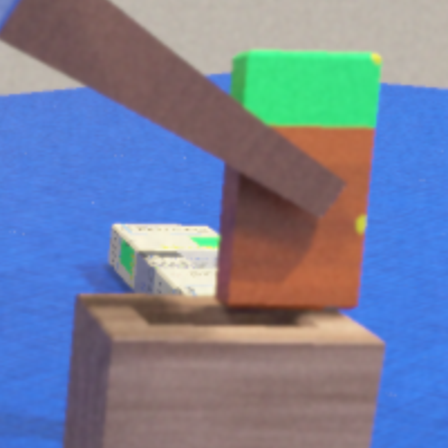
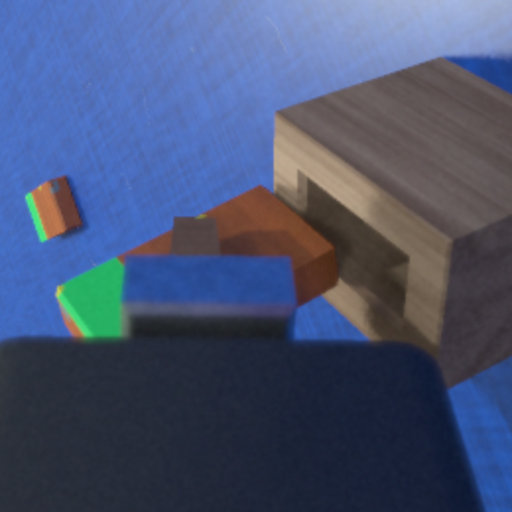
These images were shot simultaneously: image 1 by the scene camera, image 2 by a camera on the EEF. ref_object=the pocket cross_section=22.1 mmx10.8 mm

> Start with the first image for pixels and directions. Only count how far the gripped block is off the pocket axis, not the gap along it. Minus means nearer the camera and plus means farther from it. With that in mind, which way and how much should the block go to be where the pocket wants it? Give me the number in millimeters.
-6 mm
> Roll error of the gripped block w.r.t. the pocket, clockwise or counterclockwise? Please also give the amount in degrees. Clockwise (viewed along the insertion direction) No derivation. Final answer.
0.0°
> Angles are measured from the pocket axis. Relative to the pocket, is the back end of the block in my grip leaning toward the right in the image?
No
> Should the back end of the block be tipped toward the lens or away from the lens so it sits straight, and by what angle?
Toward the lens, 7.8°
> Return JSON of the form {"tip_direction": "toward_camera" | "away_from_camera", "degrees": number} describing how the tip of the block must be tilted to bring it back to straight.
{"tip_direction": "away_from_camera", "degrees": 7.8}
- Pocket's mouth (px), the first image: [222, 315]
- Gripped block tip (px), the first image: [284, 307]
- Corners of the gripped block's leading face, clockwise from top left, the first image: [219, 303], [335, 306], [350, 310], [231, 307]
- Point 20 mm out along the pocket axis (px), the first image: [238, 175]
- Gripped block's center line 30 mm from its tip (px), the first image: [302, 95]
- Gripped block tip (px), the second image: [301, 231]
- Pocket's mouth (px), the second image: [347, 247]
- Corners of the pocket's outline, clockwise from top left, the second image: [301, 178], [403, 258], [397, 322], [300, 237]
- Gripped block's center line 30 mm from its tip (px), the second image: [123, 325]
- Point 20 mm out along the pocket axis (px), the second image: [226, 298]
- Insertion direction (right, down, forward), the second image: [0.86, -0.27, 0.44]
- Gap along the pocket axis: 1 mm
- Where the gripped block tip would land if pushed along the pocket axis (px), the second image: [305, 229]
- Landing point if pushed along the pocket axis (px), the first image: [283, 311]
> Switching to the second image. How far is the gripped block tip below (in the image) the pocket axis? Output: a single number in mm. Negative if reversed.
-5
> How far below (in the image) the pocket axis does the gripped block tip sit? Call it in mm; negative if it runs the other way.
-5
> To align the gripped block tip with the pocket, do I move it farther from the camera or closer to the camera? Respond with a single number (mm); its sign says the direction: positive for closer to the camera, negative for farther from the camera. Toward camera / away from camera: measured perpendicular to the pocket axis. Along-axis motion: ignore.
+9
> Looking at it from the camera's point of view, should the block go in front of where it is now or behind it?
front
